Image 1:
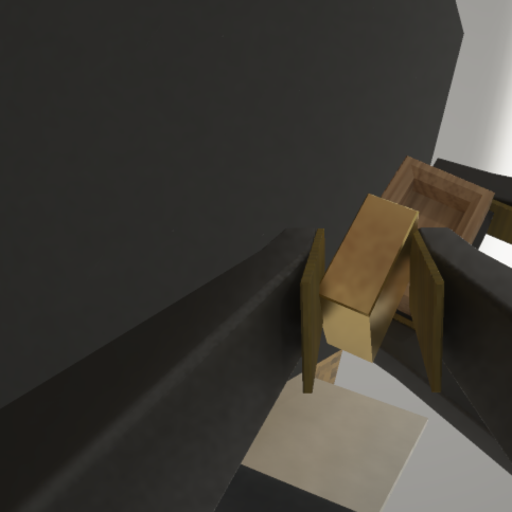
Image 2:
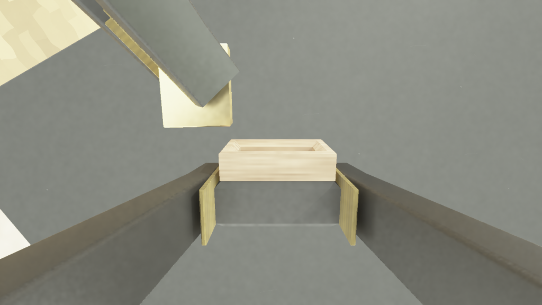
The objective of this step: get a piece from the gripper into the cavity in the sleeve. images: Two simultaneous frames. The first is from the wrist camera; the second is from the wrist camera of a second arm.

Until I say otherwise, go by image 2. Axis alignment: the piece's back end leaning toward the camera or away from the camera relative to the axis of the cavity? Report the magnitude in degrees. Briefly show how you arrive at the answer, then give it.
If it were straight, the piece would be seen about 84° from end-on
It's seen about 85° from end-on
Its back end leans 85 - 84 = 1° away from the camera, so its leading end points toward the camera
Answer: Away, 1°
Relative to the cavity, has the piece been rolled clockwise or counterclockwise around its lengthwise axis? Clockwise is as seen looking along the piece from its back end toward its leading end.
Counterclockwise
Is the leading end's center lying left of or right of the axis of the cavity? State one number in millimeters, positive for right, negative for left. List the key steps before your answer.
Leading end at [200, 125], cavity at [276, 145]
Gap along the axis ≈ 6.8 mm
Pushed straight in, it lands at [201, 145]
Its miss has a component of 75.5 px left
Scale that way ≈ 2.97 px/mm
Offset = 75.5 / 2.97 = 25.4 mm
Answer: -25.4
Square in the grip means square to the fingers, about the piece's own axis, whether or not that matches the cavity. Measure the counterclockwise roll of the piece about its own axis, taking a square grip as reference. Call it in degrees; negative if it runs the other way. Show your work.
Across its leading end, its midline runs from [168, 126] to [231, 125]
Square in the fingers, that would run from [167, 127] to [229, 124]
So it's rolled about 25° clockwise
Answer: -25
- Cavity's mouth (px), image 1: [419, 226]
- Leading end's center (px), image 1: [371, 307]
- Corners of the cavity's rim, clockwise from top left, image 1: [414, 173], [471, 197], [425, 286], [363, 256]
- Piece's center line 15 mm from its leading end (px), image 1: [369, 276]
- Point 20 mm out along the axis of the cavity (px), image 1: [427, 177]
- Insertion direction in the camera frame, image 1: [0.00, 0.53, 0.85]
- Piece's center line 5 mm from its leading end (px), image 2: [199, 110]
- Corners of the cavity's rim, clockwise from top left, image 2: [240, 141], [312, 141], [319, 149], [234, 149]
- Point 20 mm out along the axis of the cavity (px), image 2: [277, 84]
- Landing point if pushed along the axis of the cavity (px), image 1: [371, 319]
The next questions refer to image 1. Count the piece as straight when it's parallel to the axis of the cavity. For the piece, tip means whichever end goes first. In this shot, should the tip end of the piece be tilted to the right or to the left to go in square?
It should be tilted to the left.
